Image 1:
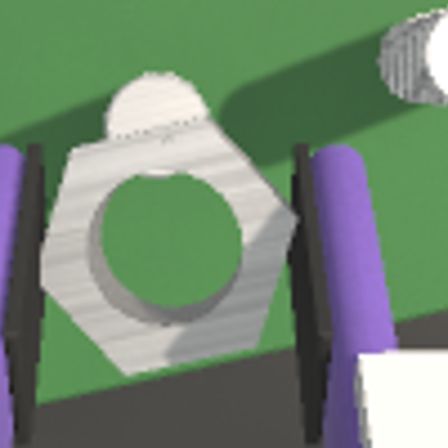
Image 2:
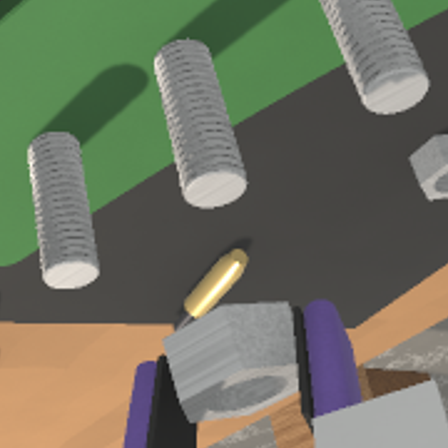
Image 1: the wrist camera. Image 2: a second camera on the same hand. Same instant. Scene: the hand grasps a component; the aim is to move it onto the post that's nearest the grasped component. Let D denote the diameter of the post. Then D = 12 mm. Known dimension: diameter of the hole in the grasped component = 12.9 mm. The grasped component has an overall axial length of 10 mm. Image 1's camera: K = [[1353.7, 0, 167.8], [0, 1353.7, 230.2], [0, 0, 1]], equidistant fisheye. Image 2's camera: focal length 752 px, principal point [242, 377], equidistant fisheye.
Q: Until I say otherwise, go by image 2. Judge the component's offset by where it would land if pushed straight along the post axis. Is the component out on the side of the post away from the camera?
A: No
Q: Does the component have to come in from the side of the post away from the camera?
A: No
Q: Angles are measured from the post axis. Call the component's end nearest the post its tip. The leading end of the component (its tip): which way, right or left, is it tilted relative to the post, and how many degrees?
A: Left, 4°
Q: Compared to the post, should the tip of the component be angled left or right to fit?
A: Right.
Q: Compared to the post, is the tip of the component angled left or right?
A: Left.
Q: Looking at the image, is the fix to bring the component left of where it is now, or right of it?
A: The fix is to bring it right.
